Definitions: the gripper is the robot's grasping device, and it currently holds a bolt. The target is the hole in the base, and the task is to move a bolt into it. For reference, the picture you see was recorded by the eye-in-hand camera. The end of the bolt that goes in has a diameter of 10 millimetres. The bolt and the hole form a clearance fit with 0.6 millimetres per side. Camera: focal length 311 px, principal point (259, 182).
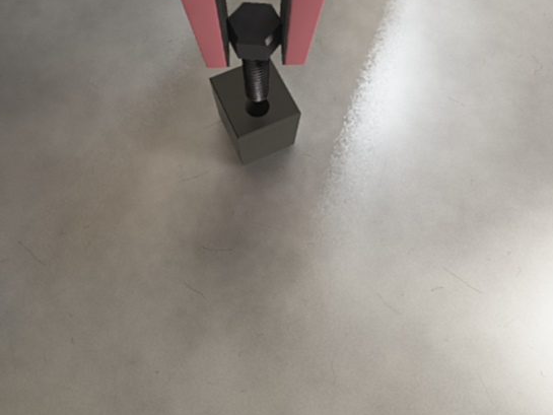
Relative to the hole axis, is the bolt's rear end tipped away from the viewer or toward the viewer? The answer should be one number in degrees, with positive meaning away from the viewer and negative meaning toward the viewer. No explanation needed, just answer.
0.0
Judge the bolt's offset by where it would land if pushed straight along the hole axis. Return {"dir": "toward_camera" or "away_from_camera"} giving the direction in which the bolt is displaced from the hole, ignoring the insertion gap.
{"dir": "toward_camera"}
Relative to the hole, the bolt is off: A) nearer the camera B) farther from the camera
A
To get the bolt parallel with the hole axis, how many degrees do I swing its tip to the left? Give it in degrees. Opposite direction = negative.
0.0
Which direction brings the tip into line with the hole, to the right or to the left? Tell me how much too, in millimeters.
Left, 0.1 mm
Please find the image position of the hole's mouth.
(257, 106)
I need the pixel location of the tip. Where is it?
(256, 91)
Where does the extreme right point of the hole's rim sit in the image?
(269, 105)
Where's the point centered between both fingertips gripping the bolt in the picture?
(255, 43)
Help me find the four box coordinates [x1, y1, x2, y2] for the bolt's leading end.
[245, 81, 268, 102]
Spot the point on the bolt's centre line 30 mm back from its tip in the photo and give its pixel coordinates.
(254, 37)
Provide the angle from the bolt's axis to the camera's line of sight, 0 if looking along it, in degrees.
33.4°
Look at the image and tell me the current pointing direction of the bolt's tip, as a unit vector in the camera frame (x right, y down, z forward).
[0.01, 0.29, 0.96]
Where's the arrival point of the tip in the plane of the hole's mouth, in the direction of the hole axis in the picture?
(257, 108)
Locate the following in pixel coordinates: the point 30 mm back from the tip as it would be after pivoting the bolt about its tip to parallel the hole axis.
(254, 37)
